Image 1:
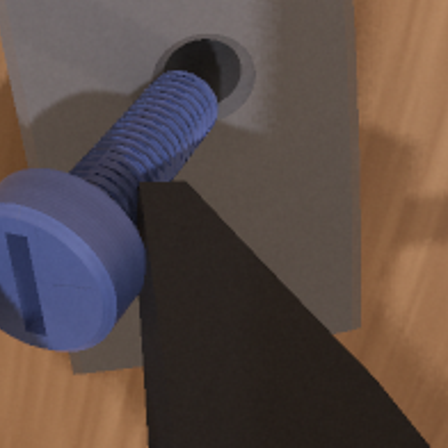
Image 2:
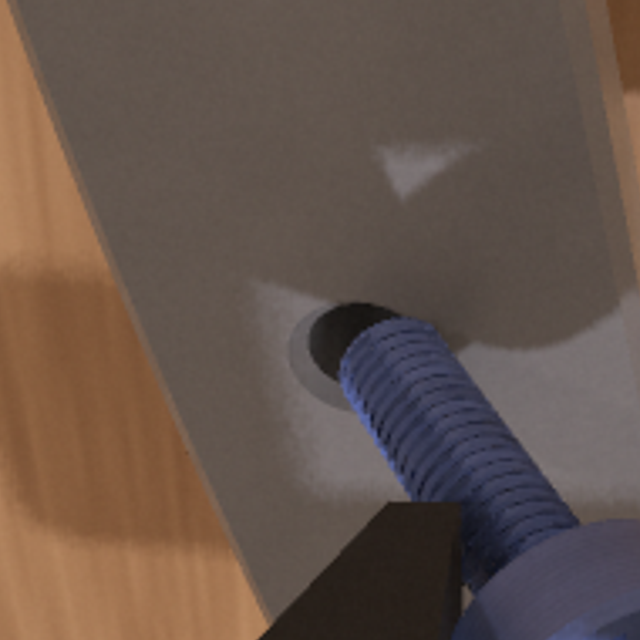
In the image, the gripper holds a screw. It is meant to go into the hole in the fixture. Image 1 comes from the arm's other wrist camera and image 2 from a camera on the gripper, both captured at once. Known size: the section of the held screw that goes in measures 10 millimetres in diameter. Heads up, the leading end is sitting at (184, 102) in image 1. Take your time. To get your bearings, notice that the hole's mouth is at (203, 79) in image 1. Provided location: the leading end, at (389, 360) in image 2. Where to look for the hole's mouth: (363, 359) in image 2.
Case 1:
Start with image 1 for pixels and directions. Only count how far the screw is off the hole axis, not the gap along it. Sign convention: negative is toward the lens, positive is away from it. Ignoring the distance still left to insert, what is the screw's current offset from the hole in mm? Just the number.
1
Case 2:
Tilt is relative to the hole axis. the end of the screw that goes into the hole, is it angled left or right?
right
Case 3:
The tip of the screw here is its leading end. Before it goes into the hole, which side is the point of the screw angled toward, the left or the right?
It's angled toward the right.
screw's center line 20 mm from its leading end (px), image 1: (117, 182)
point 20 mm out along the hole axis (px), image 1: (226, 165)
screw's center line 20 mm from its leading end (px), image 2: (490, 507)
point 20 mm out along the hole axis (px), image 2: (335, 523)
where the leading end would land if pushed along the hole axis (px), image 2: (392, 343)
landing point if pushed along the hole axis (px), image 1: (182, 93)
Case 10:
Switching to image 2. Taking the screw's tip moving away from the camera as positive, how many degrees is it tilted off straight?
7°
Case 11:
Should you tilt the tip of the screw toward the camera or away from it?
toward
